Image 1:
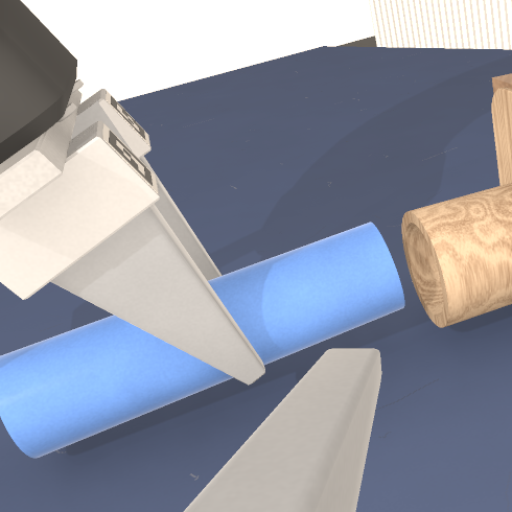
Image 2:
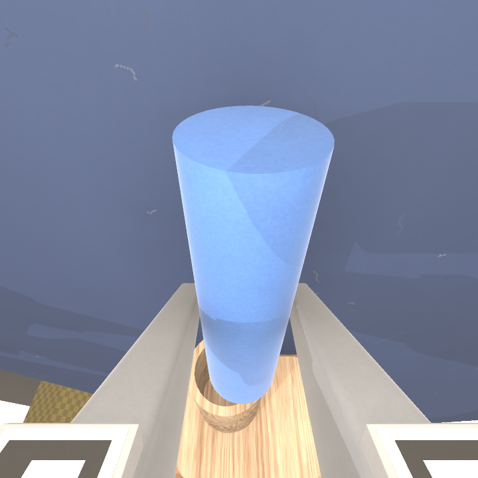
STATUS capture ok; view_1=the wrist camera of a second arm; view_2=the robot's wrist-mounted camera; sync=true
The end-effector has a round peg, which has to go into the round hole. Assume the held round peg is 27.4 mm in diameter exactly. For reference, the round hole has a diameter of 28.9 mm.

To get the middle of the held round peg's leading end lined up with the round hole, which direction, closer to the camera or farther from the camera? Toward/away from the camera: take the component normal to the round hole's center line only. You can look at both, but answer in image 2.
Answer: farther

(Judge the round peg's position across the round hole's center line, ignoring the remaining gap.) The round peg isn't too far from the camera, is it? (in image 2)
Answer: No, it isn't.

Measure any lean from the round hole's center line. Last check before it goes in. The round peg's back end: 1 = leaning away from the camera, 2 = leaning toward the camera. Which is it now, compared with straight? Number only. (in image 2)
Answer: 1

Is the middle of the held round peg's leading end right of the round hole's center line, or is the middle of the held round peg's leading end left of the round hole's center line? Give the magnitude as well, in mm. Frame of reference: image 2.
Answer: right, 6.3 mm

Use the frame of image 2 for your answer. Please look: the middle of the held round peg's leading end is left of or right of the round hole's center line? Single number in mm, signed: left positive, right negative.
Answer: -6.3
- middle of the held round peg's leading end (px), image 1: [386, 265]
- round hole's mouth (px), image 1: [423, 269]
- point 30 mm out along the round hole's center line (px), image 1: [324, 300]
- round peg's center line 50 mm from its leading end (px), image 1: [216, 330]
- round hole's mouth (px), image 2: [226, 369]
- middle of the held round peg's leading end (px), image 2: [241, 367]
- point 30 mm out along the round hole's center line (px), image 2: [224, 344]
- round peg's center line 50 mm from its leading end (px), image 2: [244, 298]
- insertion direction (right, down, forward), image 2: [-0.01, 0.66, 0.75]
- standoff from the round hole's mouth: 9.3 mm
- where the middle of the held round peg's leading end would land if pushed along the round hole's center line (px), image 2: [241, 374]
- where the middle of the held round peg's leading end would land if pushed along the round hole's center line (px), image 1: [415, 256]

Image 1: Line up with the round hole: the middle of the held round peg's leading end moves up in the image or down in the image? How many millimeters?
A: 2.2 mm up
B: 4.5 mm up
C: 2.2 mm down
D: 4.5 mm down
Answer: D

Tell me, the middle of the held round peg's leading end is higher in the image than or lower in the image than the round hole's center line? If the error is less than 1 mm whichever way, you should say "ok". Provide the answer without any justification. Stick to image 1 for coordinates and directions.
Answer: higher
